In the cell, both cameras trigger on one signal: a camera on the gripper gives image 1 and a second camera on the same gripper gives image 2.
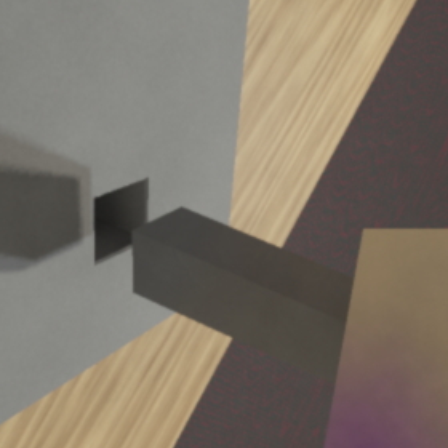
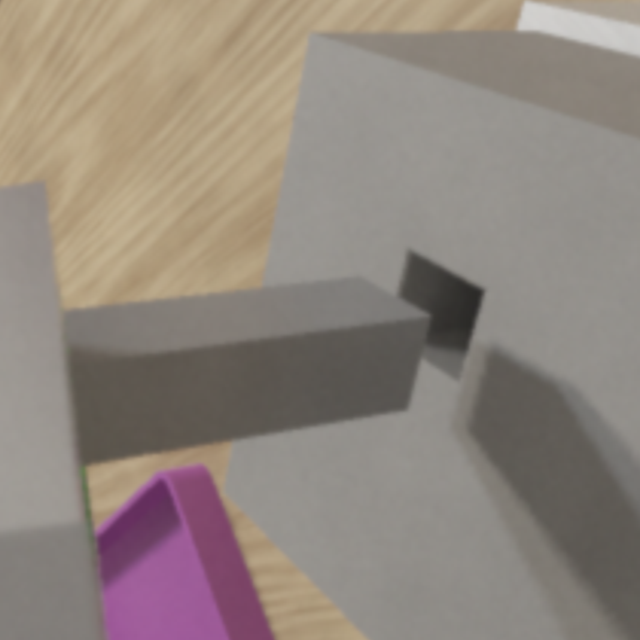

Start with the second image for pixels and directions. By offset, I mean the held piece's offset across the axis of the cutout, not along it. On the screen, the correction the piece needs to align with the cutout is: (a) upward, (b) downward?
(a) upward
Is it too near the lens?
Yes
